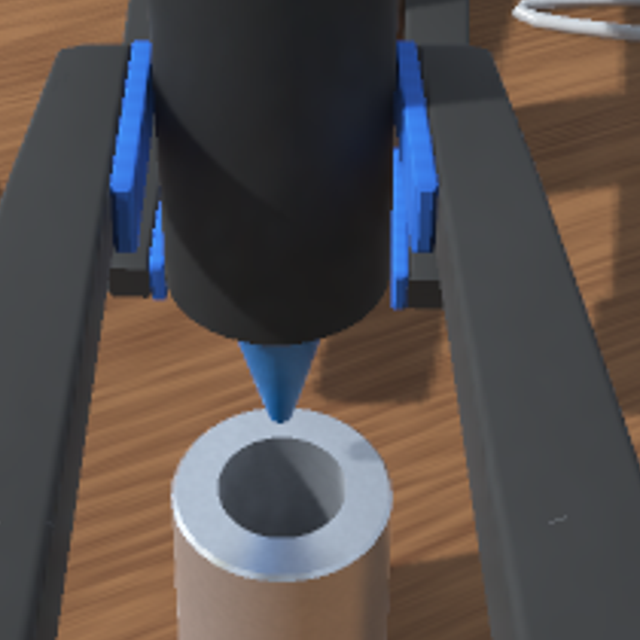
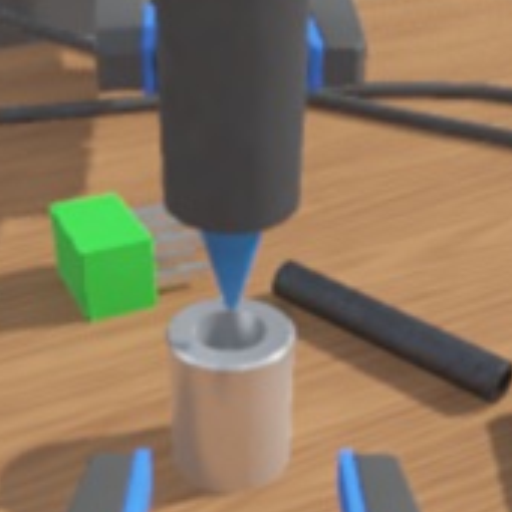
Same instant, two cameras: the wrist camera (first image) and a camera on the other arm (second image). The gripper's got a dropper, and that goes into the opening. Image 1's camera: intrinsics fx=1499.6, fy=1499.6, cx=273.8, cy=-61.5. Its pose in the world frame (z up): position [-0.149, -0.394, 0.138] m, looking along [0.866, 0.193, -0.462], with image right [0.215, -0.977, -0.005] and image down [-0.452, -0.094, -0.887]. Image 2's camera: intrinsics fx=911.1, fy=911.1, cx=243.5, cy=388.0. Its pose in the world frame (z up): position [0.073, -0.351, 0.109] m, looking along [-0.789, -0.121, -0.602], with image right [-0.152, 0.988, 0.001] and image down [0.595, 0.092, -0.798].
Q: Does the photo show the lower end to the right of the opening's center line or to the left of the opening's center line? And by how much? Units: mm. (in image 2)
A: Right, 0.2 mm
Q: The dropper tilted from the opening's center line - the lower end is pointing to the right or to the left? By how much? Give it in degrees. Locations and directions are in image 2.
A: Left, 1°
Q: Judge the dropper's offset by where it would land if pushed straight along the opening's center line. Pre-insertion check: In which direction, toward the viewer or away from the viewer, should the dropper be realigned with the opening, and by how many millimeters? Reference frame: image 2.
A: Away from the viewer, 2.8 mm
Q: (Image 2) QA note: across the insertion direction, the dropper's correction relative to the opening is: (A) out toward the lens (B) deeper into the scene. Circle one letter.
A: B
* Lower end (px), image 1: [280, 413]
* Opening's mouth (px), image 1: [282, 486]
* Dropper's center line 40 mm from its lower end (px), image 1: [273, 53]
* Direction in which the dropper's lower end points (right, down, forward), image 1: [0.02, 0.88, 0.47]
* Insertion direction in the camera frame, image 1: [0.01, 0.89, 0.46]
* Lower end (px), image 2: [231, 305]
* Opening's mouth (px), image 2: [230, 330]
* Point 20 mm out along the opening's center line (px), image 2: [228, 218]
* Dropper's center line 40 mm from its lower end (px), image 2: [232, 43]
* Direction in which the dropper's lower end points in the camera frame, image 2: [-0.01, 0.80, 0.60]
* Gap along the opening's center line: 6.4 mm
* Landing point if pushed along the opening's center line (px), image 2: [231, 339]
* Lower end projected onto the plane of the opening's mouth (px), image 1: [280, 463]
